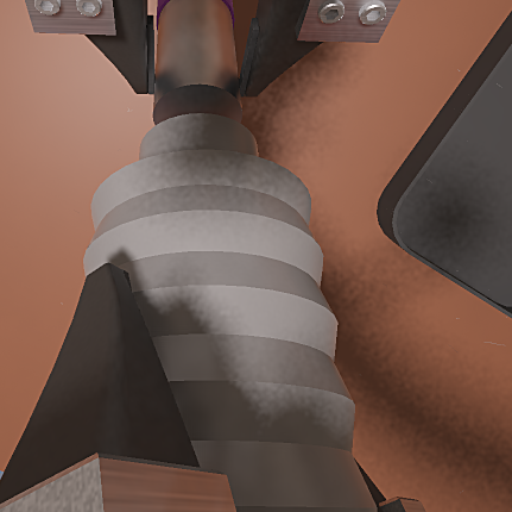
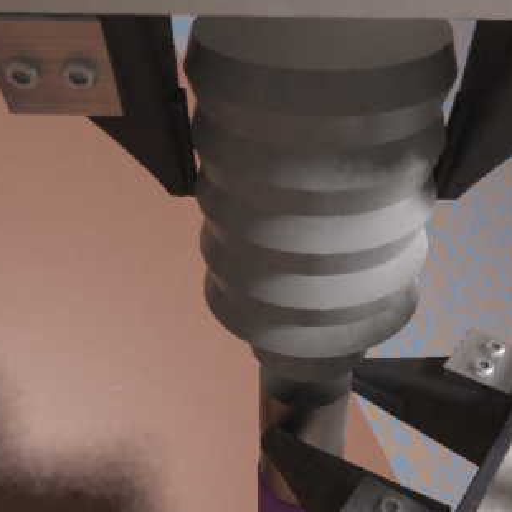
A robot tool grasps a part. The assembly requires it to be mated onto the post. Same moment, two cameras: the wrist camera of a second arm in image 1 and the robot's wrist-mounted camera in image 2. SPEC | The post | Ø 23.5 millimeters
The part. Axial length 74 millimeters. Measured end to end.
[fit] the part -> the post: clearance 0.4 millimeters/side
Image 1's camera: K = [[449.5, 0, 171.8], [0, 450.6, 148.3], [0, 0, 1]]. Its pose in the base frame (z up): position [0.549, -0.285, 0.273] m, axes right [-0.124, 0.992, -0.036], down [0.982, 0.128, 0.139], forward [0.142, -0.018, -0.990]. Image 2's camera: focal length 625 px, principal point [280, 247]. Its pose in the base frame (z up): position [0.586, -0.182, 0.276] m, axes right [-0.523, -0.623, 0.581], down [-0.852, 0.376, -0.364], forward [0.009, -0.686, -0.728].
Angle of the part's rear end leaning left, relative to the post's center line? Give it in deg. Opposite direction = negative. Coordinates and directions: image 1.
0
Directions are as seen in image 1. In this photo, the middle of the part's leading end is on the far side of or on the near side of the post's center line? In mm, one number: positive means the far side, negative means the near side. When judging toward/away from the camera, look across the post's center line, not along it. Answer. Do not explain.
-0.3
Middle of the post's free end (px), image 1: [197, 117]
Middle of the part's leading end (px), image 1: [198, 152]
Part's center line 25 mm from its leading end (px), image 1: [201, 246]
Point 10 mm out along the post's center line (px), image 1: [198, 146]
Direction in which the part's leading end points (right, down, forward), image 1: [0.01, -0.78, 0.62]
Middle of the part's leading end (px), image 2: [308, 337]
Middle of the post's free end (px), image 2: [305, 371]
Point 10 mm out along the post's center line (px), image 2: [307, 343]
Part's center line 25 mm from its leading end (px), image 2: [311, 254]
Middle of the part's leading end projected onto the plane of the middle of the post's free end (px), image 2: [306, 372]
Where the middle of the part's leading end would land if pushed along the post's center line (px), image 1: [197, 116]
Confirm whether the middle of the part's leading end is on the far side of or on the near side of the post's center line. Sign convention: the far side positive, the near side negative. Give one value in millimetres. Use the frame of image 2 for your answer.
-0.1
